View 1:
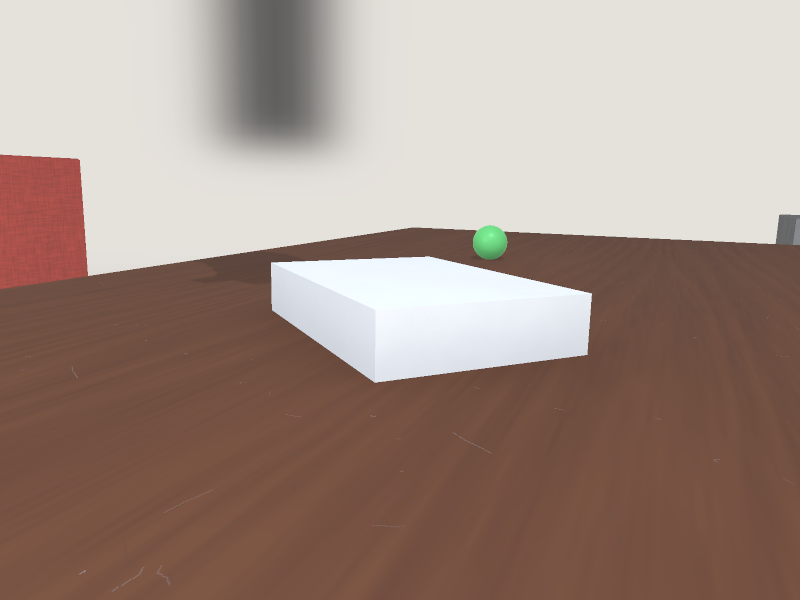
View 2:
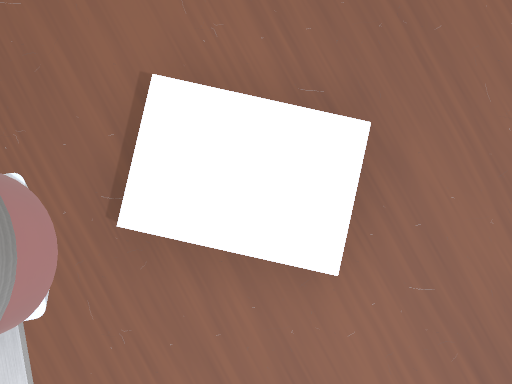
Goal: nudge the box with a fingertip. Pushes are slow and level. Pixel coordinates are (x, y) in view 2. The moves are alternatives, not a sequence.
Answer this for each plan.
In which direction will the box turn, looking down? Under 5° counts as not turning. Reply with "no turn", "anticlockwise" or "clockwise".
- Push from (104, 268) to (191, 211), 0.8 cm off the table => clockwise
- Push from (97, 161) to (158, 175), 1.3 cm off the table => no turn
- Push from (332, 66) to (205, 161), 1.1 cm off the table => anticlockwise
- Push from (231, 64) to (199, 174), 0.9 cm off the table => anticlockwise
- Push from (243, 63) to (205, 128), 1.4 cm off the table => anticlockwise
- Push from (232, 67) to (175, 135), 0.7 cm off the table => anticlockwise
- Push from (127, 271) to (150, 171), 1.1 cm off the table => clockwise
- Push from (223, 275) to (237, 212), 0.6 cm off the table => no turn
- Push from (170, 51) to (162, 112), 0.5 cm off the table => anticlockwise
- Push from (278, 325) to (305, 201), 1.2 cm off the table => anticlockwise
